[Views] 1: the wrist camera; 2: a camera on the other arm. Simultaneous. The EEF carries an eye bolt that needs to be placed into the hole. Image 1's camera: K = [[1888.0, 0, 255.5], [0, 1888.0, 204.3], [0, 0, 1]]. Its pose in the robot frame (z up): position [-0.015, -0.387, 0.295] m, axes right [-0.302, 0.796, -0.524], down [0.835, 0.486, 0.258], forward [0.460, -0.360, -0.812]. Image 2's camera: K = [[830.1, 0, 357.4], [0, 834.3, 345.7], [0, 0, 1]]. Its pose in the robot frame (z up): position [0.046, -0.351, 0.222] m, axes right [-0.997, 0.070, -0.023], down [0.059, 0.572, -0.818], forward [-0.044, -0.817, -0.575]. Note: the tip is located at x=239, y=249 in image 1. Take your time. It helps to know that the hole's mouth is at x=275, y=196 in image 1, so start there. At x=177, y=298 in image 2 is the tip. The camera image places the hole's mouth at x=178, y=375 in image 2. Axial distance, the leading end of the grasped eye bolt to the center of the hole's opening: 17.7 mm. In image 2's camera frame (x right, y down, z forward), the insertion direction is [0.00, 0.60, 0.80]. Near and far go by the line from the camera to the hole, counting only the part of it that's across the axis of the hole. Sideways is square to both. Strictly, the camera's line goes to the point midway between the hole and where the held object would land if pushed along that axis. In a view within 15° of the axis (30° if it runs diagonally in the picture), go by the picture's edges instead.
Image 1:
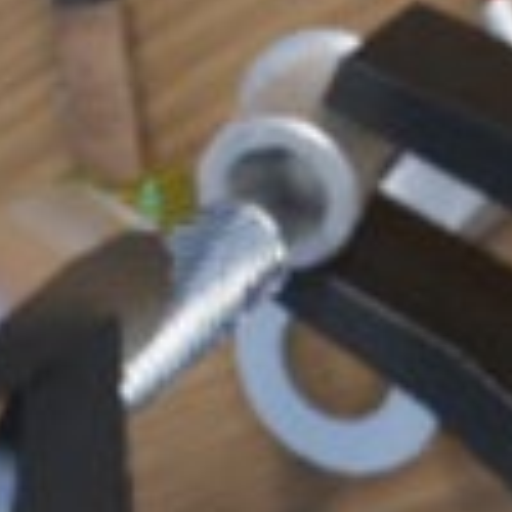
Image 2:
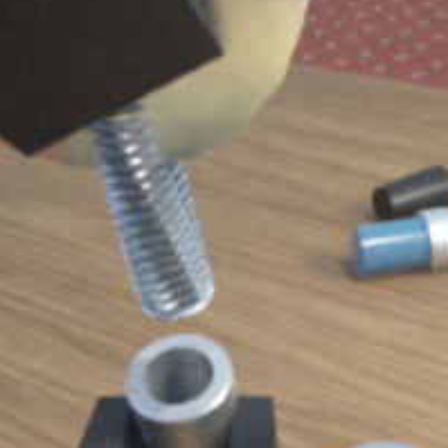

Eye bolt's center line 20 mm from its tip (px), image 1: x=118, y=345
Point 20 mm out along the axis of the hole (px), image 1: x=219, y=287
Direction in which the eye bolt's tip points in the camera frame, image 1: [0.47, -0.36, 0.81]
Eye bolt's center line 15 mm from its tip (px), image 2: x=150, y=198
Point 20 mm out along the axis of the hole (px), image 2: x=151, y=286
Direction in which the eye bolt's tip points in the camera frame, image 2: [0.08, 0.76, 0.65]
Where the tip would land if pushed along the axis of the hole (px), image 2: x=198, y=375
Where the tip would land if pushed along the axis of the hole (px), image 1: x=287, y=171
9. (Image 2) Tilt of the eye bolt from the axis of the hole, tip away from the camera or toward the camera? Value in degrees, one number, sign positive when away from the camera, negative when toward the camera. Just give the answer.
-13
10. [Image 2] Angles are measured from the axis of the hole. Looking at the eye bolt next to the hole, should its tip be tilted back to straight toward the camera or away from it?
Its tip should be tilted back away from the camera.
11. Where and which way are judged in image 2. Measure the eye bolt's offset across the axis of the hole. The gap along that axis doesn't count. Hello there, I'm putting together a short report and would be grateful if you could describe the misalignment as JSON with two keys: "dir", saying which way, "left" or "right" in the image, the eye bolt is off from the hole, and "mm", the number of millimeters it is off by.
{"dir": "right", "mm": 3}
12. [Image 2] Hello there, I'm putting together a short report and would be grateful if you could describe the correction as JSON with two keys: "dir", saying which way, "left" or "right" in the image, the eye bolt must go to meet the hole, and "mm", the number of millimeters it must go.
{"dir": "left", "mm": 3}
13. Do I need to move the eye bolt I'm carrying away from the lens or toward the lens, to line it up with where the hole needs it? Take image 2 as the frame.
I need to move it away from the lens.
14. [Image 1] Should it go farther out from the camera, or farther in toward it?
Farther out from the camera, 3 mm.
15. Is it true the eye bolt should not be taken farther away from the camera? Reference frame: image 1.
No
